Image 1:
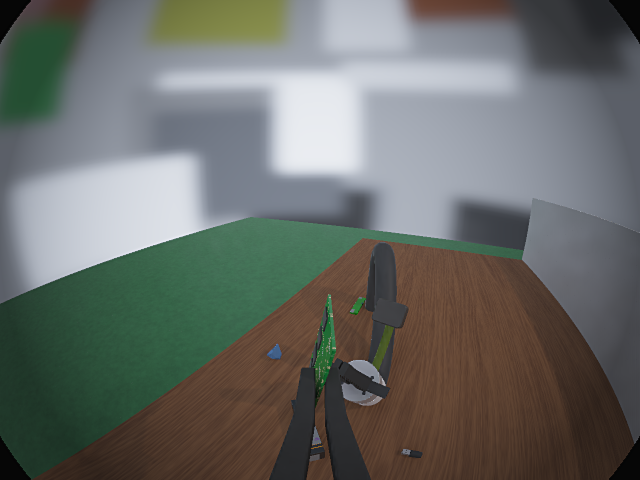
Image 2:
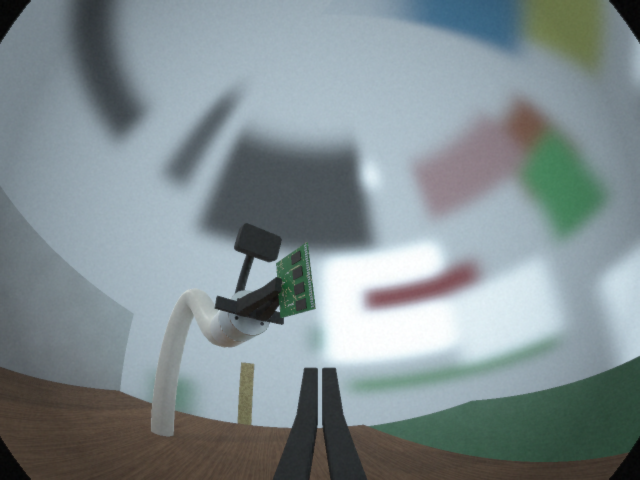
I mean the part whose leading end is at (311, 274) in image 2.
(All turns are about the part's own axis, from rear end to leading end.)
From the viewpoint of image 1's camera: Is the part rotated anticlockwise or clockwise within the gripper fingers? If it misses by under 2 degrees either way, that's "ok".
Clockwise

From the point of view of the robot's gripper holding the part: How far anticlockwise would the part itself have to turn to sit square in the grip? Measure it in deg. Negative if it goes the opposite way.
+13

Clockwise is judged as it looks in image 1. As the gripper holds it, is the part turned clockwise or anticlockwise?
Clockwise

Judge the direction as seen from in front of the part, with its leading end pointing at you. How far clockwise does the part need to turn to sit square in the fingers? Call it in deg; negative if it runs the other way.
+13
